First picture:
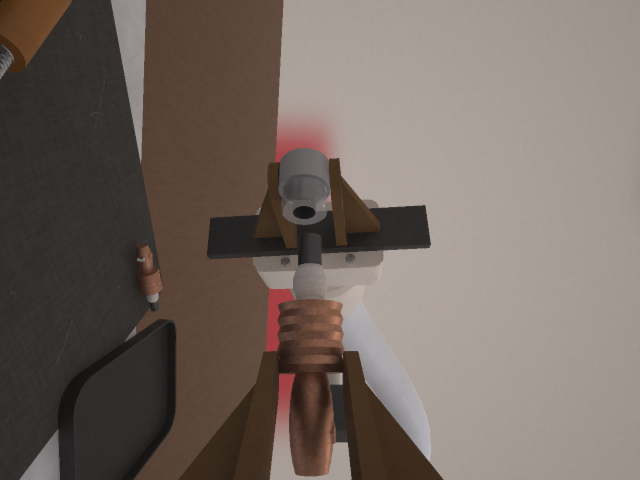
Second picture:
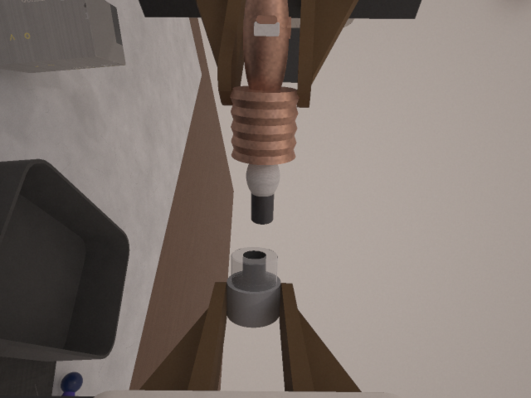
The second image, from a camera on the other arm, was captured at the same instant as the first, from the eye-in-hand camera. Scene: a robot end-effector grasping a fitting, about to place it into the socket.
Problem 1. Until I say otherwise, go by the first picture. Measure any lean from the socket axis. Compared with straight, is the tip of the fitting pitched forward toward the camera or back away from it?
The tip is pitched forward toward the camera.
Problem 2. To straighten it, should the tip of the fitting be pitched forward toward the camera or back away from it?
The tip should be pitched back away from the camera.
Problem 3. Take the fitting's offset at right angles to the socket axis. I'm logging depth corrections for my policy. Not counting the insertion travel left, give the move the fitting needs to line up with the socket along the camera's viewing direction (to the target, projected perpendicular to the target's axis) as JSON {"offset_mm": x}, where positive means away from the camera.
{"offset_mm": 3.2}
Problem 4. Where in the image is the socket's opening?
(304, 212)
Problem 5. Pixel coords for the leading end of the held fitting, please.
(309, 236)
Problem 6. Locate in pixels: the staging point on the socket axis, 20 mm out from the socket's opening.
(303, 258)
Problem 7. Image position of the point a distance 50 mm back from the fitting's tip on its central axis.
(311, 382)
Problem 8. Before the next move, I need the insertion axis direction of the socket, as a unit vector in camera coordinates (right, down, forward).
[-0.01, -0.85, 0.52]
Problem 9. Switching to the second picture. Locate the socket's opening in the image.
(254, 254)
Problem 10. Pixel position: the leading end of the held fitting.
(262, 219)
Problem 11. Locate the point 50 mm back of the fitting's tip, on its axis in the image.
(265, 79)
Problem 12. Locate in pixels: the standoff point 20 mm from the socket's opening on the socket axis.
(255, 202)
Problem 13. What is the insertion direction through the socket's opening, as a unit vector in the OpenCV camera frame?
[-0.03, 0.98, 0.21]
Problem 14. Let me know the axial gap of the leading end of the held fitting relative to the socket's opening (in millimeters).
13.0 mm
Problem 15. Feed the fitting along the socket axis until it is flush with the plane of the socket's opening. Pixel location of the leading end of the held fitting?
(261, 252)
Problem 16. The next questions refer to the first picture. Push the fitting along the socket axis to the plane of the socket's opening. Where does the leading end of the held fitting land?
(309, 207)
